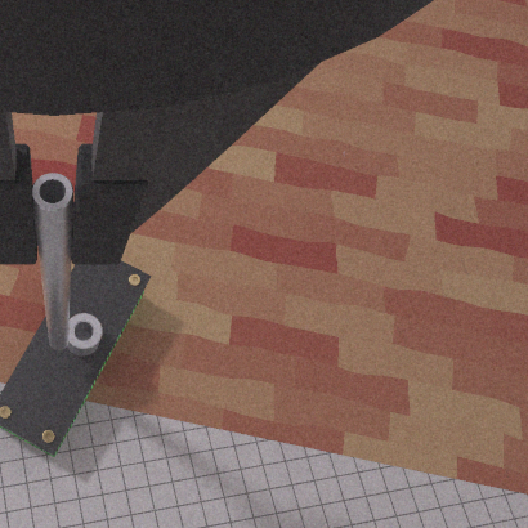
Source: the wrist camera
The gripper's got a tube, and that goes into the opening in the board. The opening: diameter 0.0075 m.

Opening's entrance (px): (84,330)
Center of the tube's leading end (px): (58,341)
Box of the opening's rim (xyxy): [74, 321, 93, 339]
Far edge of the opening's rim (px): (85,321)
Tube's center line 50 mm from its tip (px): (56,292)
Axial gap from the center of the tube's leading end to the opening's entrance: 5.6 mm
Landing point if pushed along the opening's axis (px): (58,345)
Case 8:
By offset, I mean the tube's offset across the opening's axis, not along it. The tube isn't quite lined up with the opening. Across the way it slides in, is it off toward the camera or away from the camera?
toward
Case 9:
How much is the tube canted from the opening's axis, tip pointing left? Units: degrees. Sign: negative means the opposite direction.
-1
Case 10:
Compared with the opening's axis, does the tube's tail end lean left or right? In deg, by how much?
Left, 1°
